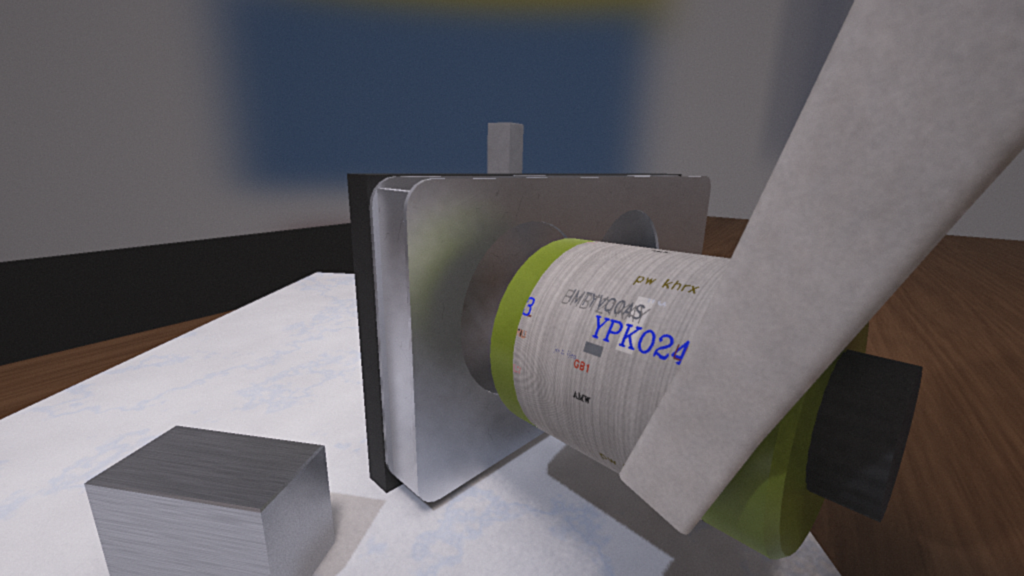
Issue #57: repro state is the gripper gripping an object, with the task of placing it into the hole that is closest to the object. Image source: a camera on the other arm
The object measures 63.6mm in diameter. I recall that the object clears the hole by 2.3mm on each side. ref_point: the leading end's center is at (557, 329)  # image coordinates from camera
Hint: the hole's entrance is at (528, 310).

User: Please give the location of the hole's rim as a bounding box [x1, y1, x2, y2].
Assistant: [461, 221, 580, 395]

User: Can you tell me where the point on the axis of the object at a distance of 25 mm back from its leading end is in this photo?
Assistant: (618, 350)

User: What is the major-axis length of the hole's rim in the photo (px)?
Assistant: 178

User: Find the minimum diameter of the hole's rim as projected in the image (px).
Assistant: 112

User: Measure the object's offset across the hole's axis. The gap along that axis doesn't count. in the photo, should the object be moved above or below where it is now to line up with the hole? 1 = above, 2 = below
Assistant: 1

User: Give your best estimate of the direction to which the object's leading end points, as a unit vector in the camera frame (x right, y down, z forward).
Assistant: [-0.68, -0.18, 0.71]

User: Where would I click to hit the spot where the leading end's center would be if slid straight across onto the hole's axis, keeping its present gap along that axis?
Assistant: (569, 322)

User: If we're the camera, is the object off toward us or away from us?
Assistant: toward us

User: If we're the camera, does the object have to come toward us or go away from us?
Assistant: away from us

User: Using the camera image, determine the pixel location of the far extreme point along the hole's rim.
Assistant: (574, 325)

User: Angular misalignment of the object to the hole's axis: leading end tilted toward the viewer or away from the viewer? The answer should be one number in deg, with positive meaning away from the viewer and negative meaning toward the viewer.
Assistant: 4.3

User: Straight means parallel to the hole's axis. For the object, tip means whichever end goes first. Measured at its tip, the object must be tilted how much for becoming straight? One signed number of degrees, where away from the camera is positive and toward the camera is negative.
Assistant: -4.3°

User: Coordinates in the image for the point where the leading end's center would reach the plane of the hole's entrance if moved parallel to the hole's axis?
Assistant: (516, 316)

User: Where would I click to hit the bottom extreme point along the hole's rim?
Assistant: (501, 395)
